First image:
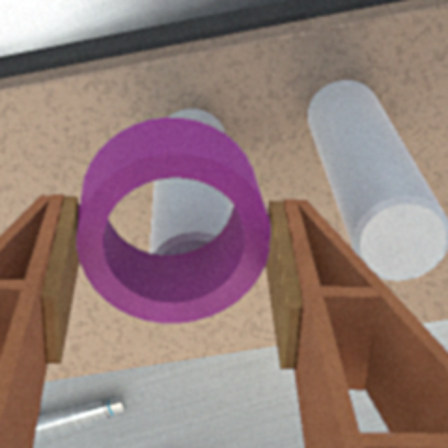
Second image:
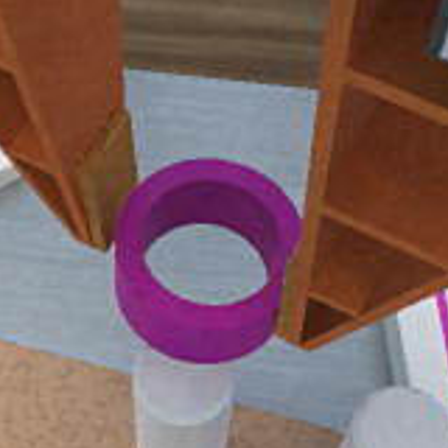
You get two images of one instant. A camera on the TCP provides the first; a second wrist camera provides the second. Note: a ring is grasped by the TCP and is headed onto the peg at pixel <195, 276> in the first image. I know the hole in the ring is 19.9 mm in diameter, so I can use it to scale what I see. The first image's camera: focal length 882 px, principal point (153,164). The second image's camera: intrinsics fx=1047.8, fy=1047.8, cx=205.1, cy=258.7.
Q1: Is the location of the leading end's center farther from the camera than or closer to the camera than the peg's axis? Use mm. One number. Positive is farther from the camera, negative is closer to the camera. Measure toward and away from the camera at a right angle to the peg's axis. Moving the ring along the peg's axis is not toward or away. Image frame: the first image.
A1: -14
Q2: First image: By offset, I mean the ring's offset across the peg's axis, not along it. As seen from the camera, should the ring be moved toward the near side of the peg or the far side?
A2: far
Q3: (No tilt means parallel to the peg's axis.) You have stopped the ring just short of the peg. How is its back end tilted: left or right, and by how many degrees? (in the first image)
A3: Right, 3°
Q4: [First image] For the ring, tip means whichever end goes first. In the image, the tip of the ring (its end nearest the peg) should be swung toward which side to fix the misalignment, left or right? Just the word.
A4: right
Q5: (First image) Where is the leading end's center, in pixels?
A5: (169,198)
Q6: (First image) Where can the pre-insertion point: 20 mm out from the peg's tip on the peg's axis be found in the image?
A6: (197,351)
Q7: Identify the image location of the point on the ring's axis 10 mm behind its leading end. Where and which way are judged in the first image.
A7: (172,230)
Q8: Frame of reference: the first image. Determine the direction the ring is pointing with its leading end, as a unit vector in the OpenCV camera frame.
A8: [-0.03, -0.42, 0.91]
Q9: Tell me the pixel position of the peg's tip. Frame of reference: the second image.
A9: (184,373)
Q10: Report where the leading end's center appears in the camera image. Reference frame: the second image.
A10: (203,281)
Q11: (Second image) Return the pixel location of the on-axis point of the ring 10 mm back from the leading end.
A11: (209,251)
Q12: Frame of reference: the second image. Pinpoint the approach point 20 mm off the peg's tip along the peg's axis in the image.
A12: (187,315)
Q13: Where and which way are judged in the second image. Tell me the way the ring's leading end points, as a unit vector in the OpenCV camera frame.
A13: [-0.08, 0.44, 0.89]
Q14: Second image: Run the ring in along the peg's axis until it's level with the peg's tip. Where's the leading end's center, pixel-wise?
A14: (203,284)
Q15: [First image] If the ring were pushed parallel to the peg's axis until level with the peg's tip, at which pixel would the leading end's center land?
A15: (169,196)
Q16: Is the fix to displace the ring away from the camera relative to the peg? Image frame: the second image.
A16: No
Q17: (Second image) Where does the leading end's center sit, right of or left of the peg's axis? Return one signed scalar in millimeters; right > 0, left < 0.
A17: 2
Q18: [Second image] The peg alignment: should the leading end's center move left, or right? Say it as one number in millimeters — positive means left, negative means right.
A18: 2
